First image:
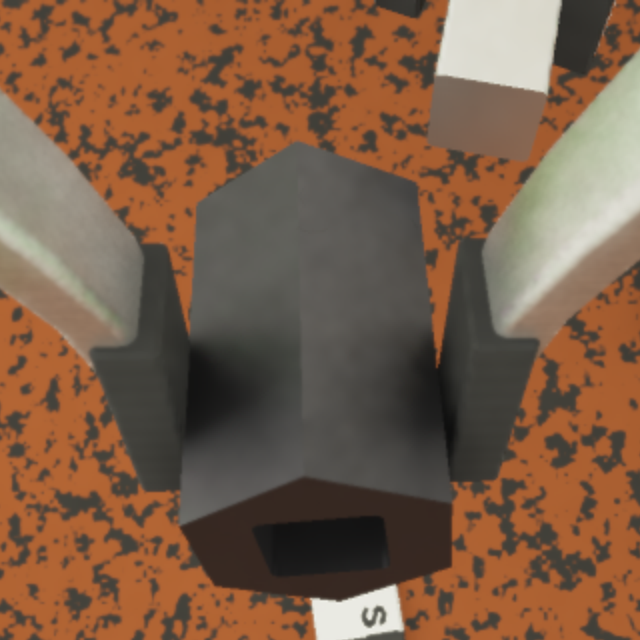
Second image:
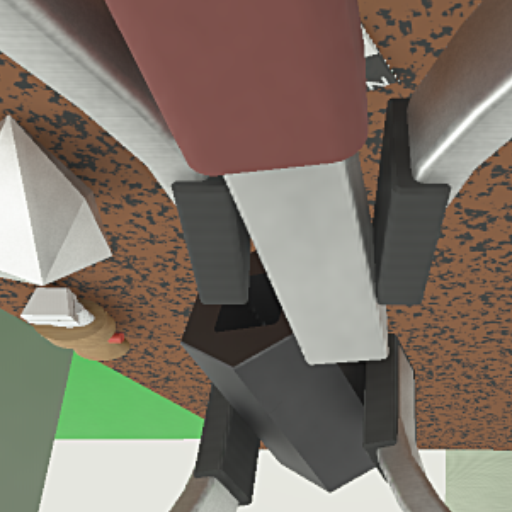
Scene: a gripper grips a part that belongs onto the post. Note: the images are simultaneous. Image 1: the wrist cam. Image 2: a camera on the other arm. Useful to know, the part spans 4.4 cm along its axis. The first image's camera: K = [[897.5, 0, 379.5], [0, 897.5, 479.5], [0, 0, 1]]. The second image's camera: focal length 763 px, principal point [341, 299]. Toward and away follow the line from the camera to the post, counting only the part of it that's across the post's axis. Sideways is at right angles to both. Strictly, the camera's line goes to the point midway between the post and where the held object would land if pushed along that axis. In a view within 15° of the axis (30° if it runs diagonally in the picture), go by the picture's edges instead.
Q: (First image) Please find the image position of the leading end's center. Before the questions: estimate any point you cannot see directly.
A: [314, 236]
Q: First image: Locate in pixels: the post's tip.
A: [483, 120]
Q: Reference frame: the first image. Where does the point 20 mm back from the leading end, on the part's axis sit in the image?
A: [318, 363]
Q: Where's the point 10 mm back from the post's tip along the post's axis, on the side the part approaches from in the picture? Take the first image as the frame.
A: [470, 194]
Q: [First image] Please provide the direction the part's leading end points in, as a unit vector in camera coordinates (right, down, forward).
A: [-0.06, -0.87, 0.49]
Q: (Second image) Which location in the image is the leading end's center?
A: [253, 300]
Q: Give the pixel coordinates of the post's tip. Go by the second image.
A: [346, 324]
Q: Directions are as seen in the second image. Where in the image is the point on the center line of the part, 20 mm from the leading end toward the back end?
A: [297, 365]
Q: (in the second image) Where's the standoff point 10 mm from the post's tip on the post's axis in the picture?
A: [354, 351]
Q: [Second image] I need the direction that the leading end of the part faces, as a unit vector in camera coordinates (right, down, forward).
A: [-0.36, -0.65, -0.67]
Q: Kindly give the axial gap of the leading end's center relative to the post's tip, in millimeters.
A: 11.6
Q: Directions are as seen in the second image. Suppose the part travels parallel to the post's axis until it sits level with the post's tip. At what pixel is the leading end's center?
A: [236, 266]
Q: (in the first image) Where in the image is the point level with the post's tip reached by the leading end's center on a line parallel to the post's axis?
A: [332, 159]
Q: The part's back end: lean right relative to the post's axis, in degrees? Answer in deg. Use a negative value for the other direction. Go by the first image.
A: 12
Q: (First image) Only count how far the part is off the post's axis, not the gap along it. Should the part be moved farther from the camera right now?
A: No
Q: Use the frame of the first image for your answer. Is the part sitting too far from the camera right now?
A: Yes
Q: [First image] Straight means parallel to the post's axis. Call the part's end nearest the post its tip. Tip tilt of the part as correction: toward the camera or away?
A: As correction, the tip should be tilted 15° toward the camera.
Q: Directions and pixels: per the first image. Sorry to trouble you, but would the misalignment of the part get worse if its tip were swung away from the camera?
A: Yes
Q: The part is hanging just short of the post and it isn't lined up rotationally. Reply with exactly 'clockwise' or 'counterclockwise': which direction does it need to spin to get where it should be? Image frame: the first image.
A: clockwise
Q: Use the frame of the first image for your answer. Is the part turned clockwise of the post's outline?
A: No.
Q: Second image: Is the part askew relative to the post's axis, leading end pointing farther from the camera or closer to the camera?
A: farther
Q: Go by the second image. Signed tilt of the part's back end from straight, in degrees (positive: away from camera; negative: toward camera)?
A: -18°
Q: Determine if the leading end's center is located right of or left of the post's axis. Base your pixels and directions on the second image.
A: left
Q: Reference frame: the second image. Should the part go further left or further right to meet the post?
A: right
